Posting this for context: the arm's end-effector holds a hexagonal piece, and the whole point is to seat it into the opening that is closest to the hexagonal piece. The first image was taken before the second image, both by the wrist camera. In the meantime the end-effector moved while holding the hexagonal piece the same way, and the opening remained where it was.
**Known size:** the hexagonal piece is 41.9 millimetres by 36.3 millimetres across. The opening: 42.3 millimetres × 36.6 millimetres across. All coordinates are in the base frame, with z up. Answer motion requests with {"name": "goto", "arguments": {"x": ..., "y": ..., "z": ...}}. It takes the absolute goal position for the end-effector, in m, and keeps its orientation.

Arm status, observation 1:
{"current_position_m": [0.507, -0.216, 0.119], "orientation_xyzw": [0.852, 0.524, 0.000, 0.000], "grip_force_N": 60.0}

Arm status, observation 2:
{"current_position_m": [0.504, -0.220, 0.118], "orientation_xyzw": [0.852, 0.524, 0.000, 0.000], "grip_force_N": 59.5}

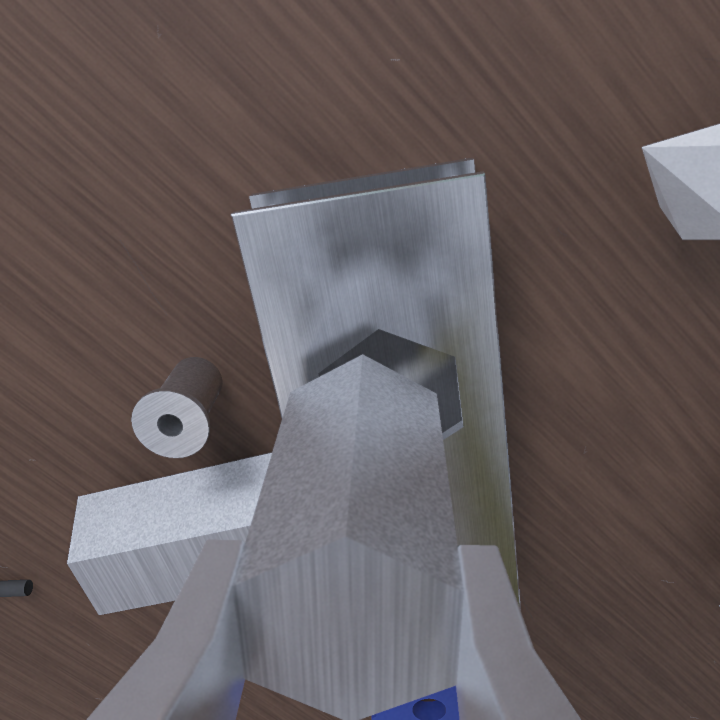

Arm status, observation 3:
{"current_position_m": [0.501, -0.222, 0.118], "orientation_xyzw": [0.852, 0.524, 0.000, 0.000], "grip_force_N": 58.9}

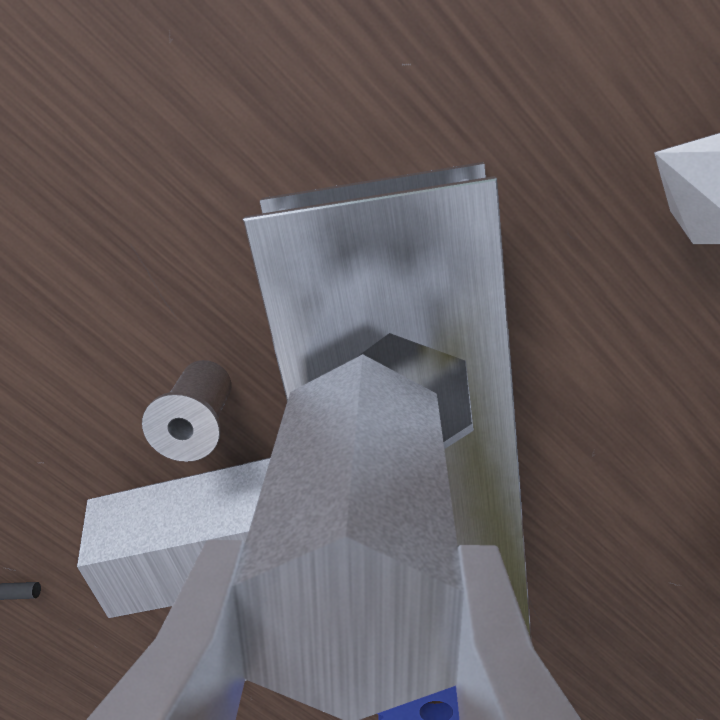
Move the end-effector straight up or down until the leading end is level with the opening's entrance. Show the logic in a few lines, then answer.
Now at [0.501, -0.222, 0.118]
Move by [0.000, 0.000, -0.010]
x: 0.501 + 0.000 = 0.501
y: -0.222 + 0.000 = -0.222
z: 0.118 - 0.010 = 0.108
Final answer: {"name": "goto", "arguments": {"x": 0.501, "y": -0.222, "z": 0.108}}
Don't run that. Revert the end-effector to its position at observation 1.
{"name": "goto", "arguments": {"x": 0.507, "y": -0.216, "z": 0.119}}
